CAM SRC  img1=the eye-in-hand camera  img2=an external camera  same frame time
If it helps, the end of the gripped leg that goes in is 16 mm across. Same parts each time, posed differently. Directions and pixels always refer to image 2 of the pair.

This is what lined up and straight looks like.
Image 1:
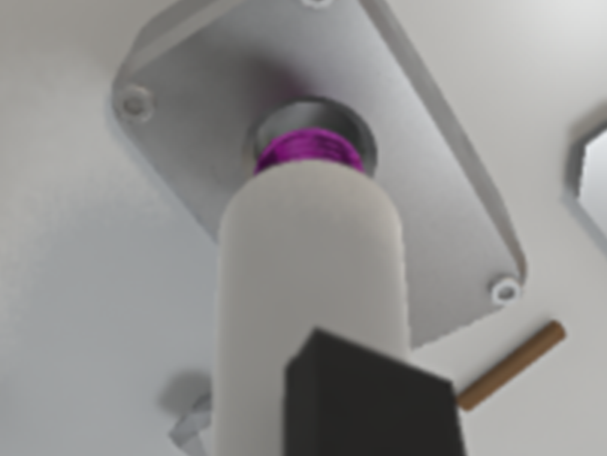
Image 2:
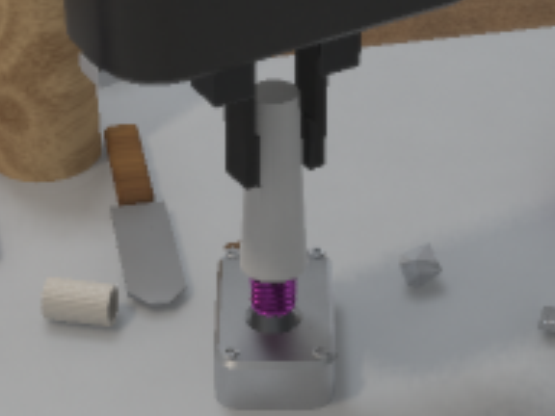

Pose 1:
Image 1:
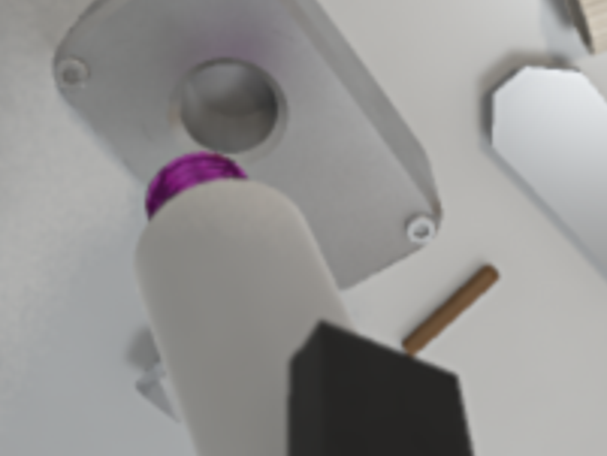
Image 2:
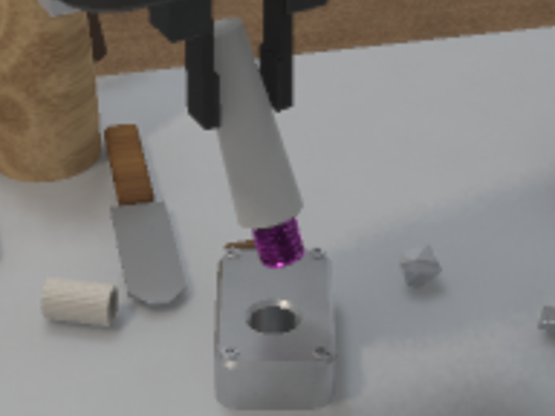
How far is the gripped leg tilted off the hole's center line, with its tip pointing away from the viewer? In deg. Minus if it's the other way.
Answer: -8

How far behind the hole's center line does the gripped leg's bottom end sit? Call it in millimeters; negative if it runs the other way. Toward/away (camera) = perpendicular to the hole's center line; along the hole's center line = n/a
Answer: 0.4
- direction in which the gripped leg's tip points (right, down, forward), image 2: [0.27, 0.81, 0.52]

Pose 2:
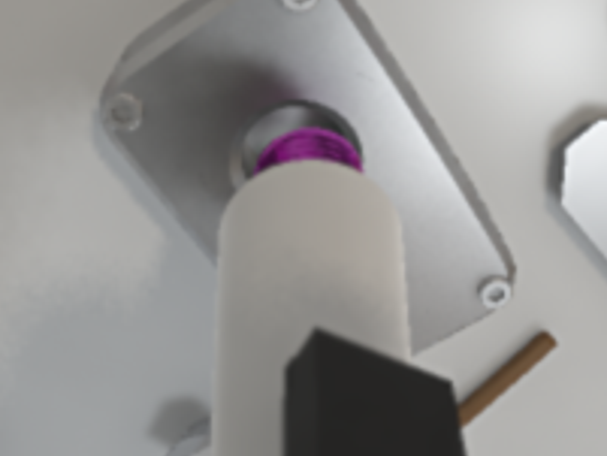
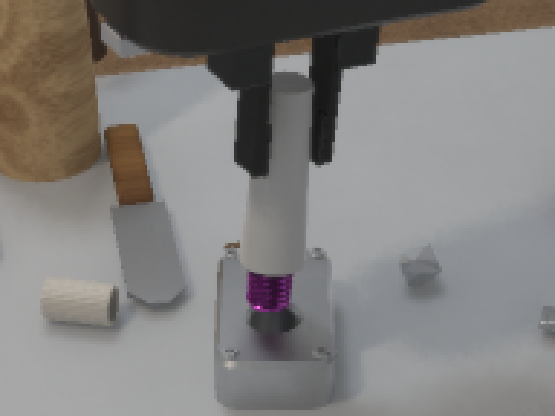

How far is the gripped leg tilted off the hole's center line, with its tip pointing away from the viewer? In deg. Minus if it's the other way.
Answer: -3

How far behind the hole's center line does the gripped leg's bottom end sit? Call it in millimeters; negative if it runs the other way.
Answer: 0.2
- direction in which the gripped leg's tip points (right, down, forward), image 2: [-0.05, 0.78, 0.63]

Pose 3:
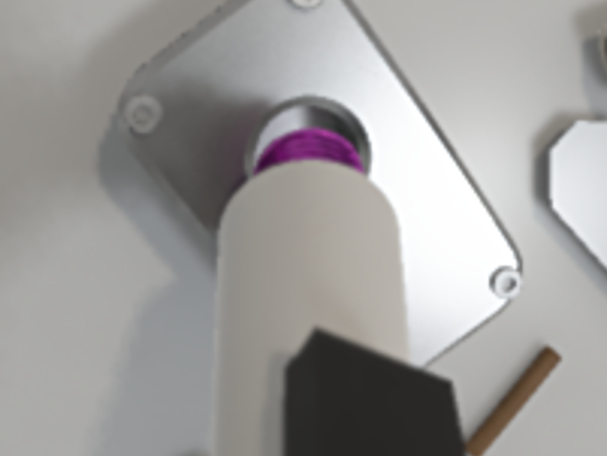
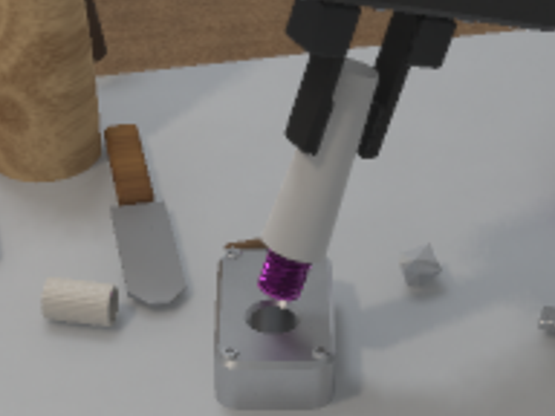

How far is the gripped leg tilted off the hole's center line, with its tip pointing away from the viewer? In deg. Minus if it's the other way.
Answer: -10

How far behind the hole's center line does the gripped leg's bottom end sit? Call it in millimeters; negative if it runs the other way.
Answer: -0.9
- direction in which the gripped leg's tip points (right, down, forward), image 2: [-0.28, 0.82, 0.51]

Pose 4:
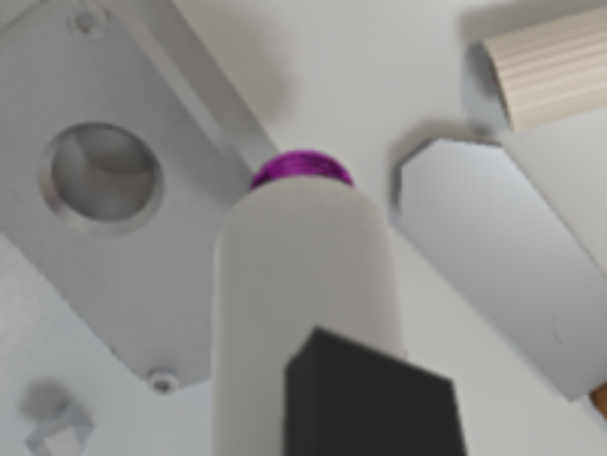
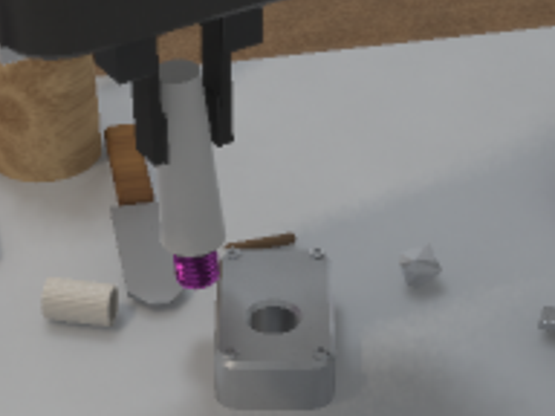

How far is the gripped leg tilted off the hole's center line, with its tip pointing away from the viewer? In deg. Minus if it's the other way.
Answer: 2

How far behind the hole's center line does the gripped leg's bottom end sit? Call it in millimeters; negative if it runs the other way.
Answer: 17.0
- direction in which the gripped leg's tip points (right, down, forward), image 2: [0.08, 0.73, 0.68]

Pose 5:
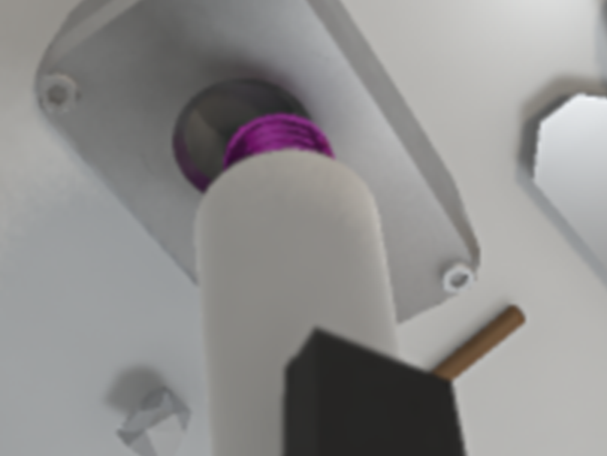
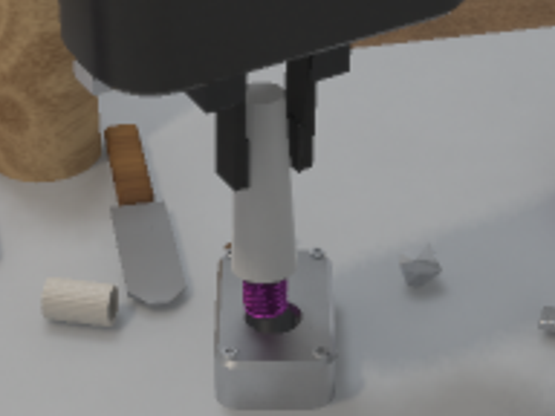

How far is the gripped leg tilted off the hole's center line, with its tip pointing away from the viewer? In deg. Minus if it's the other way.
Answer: -2

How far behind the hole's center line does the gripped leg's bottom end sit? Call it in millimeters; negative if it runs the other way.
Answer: 4.7
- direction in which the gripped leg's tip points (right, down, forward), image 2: [0.04, 0.78, 0.63]
